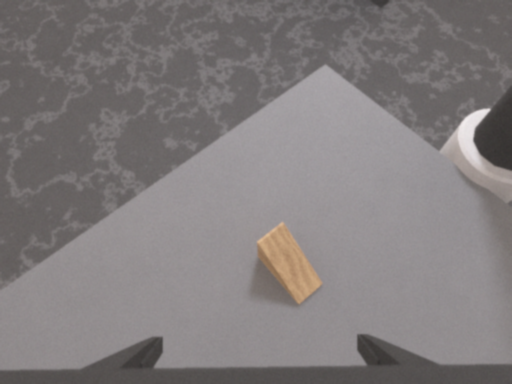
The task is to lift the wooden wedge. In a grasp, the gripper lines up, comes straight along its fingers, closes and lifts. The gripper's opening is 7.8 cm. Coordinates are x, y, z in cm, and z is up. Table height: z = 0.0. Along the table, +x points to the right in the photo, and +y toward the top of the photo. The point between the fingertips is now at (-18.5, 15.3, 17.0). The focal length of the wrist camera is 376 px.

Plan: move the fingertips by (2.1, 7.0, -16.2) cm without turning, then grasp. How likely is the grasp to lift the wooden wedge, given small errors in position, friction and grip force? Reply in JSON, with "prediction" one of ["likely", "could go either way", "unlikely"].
{"prediction": "could go either way"}
